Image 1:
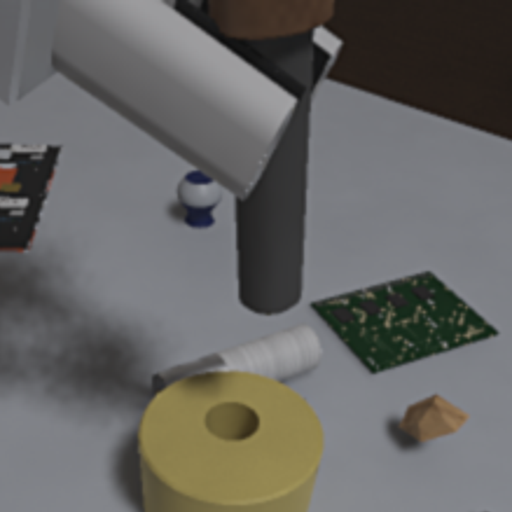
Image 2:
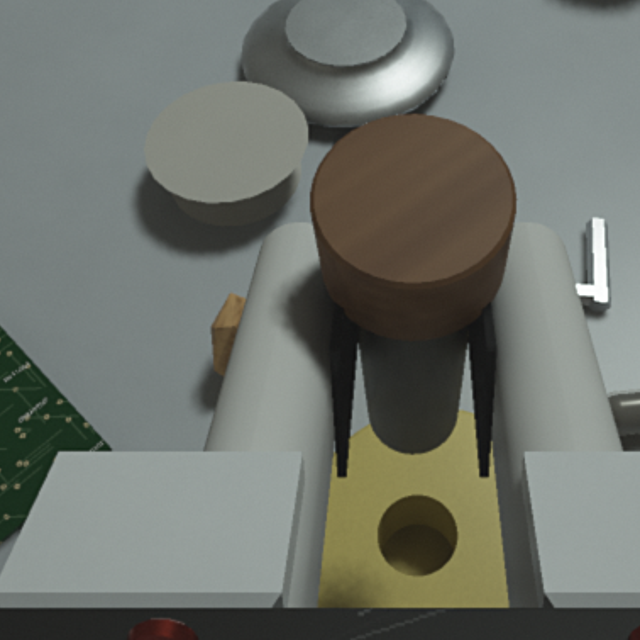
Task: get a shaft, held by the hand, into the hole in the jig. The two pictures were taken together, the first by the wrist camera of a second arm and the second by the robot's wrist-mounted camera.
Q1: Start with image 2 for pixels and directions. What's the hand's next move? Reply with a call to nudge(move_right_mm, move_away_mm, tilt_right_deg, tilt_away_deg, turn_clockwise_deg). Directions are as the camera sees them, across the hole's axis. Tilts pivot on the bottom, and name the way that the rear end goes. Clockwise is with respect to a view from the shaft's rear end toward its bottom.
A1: nudge(0.4, -7.2, 0, 6, 0)

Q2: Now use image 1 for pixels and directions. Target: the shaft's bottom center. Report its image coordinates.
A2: (270, 300)

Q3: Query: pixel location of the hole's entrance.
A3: (232, 421)

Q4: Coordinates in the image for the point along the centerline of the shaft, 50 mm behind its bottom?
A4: (270, 60)

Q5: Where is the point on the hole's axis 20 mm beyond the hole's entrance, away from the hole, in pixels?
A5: (236, 369)

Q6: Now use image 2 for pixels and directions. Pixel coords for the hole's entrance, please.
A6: (417, 534)

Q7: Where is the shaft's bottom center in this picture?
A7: (413, 412)

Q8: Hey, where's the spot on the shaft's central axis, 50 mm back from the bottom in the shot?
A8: (413, 280)

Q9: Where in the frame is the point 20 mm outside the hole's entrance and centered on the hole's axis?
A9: (417, 500)

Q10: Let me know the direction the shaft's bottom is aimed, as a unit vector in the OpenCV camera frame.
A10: [0.00, 0.51, 0.86]

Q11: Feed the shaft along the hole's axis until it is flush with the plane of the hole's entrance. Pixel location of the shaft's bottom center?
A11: (414, 500)

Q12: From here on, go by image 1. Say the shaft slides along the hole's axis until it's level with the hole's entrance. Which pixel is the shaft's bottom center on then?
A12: (254, 426)
